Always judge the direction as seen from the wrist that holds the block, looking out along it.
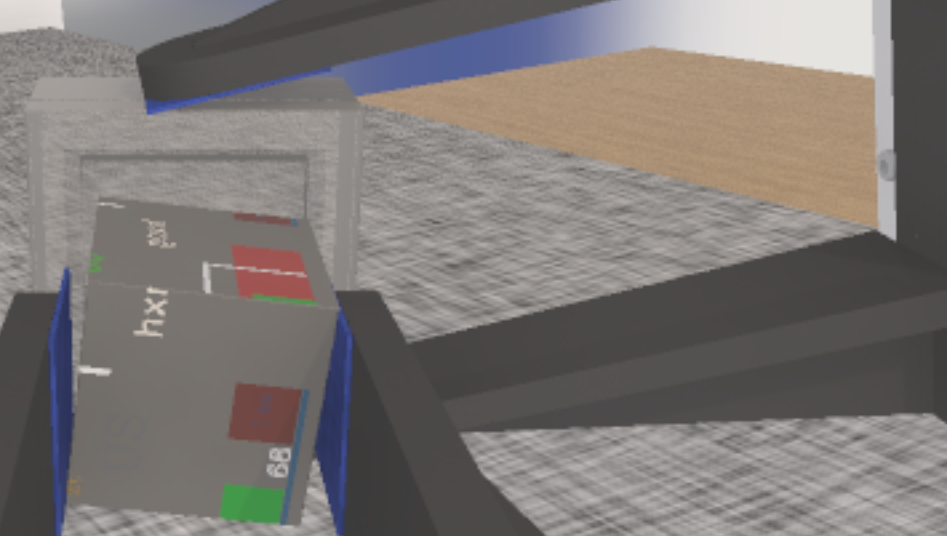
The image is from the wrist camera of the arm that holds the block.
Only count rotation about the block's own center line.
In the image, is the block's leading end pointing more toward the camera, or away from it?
Away
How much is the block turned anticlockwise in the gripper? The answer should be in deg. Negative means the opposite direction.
-6.9
